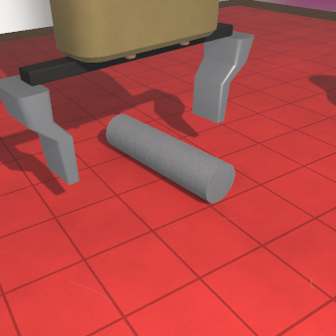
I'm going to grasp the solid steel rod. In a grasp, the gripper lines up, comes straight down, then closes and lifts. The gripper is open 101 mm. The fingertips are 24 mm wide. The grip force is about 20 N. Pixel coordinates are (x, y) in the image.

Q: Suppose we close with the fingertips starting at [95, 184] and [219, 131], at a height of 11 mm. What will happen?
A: It's held firmly, and lifts cleanly.
